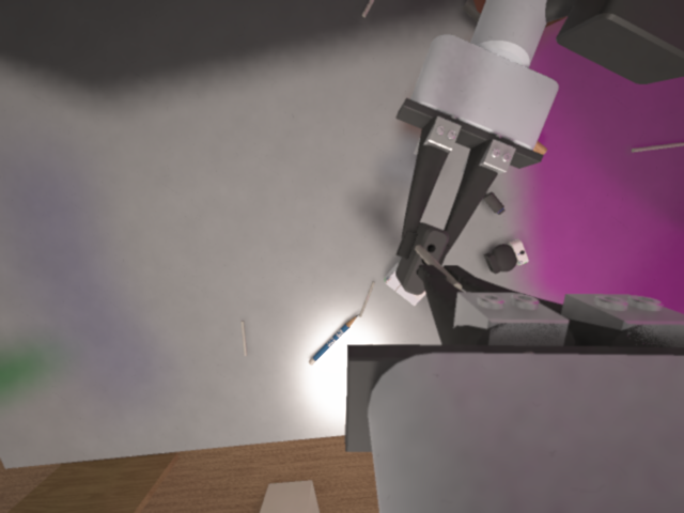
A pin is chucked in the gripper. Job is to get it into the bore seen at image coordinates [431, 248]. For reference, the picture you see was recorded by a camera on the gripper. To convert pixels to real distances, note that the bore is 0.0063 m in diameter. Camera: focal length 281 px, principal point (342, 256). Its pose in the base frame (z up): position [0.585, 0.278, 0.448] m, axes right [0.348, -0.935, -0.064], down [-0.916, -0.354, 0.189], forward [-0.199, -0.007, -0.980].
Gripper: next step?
Tilt the pin's rear end 5 deg up in the image, pivoting on its tip. Shift the pin 9 mm right. Then guide it straight in.

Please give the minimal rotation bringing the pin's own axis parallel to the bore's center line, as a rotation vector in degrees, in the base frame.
[-2, 5, 0]

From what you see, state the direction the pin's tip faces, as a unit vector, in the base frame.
[0.10, 0.12, -0.99]

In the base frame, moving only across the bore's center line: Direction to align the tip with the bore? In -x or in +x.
+x

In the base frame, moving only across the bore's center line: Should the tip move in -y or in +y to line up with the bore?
-y
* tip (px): (418, 248)
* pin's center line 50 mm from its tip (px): (445, 276)
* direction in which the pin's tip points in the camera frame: [-0.01, -0.32, 0.95]
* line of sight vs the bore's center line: 21 deg
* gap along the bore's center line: 0 mm
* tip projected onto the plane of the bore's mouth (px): (418, 248)
